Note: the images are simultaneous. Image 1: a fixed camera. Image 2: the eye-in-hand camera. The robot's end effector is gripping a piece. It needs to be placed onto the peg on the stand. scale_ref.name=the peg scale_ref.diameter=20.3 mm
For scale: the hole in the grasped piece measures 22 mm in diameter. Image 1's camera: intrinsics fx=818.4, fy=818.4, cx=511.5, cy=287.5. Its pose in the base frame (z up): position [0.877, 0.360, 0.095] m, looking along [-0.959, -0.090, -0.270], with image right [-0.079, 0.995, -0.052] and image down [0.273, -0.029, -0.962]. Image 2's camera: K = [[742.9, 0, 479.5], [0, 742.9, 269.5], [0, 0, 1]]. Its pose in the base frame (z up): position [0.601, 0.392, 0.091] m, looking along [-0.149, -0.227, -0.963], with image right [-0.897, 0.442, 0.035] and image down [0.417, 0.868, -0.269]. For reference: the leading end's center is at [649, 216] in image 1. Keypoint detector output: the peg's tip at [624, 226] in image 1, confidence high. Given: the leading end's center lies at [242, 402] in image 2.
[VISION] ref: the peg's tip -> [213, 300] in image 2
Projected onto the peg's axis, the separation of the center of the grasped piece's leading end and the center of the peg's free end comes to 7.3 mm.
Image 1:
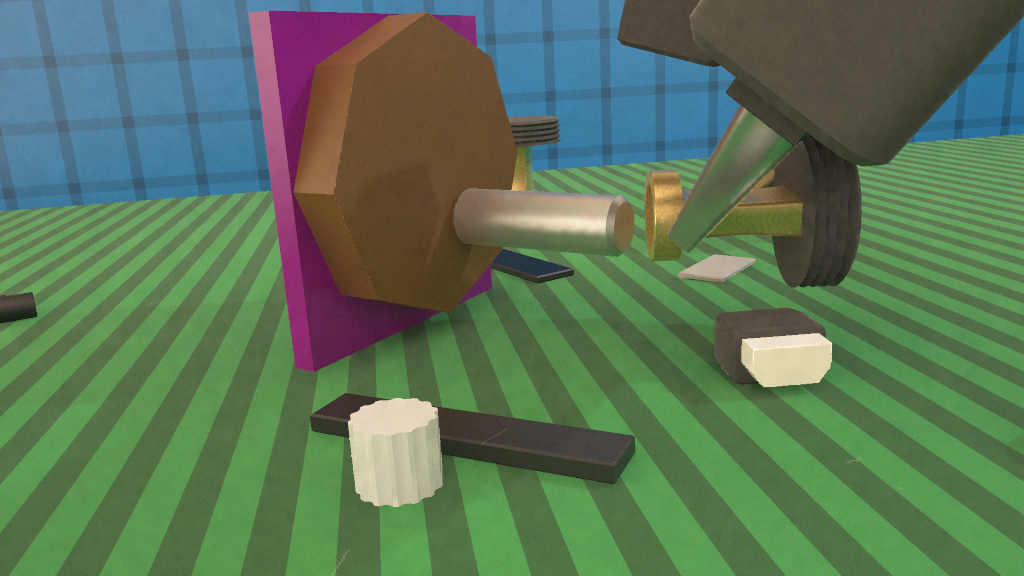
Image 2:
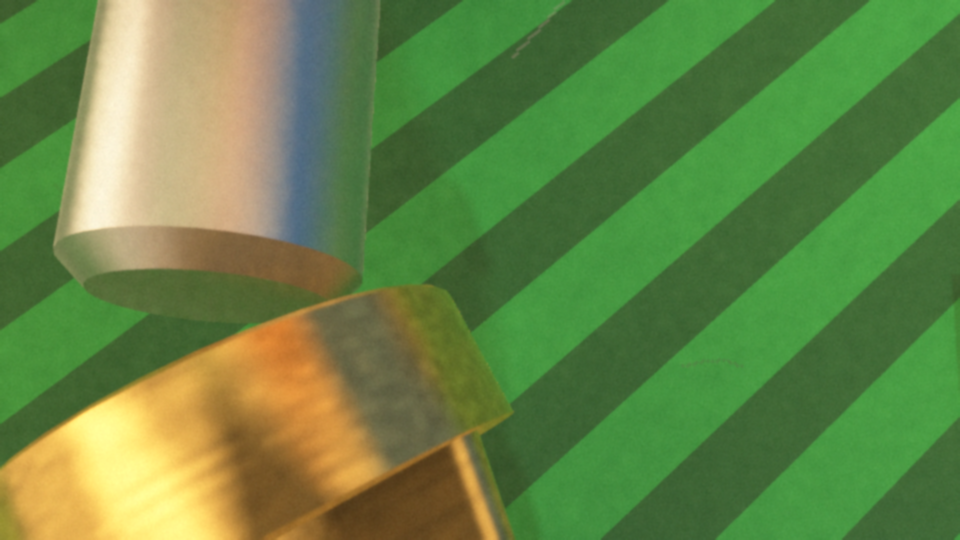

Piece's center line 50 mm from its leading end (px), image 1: [805, 209]
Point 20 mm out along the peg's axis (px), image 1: [682, 230]
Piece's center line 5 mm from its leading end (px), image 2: [275, 474]
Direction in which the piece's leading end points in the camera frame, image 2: [-0.47, -0.85, 0.22]
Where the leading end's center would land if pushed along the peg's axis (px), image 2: [253, 290]
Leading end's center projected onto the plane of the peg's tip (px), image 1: [628, 215]

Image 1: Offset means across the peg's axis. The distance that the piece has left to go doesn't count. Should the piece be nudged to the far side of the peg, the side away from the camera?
No

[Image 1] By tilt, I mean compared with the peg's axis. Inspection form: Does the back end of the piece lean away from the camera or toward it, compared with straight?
The back end leans 29° away from the camera.

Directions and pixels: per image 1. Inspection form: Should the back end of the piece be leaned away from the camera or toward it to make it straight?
The back end should be leaned 29° toward the camera.
